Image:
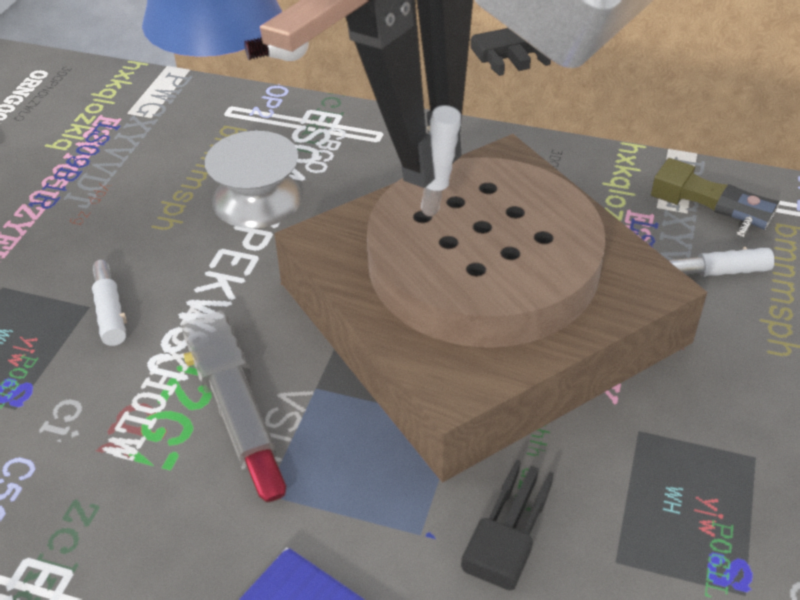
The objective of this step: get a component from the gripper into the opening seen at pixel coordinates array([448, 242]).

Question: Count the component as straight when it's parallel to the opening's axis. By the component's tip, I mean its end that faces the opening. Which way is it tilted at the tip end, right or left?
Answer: left

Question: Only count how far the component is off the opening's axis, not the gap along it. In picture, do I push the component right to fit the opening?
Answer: Yes

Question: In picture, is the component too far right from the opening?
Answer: No

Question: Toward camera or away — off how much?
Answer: 1.1 mm toward the camera.

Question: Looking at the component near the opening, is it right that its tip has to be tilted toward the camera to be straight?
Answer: Yes

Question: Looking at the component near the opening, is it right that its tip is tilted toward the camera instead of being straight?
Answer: No

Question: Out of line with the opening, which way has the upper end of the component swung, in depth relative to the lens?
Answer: Toward the lens
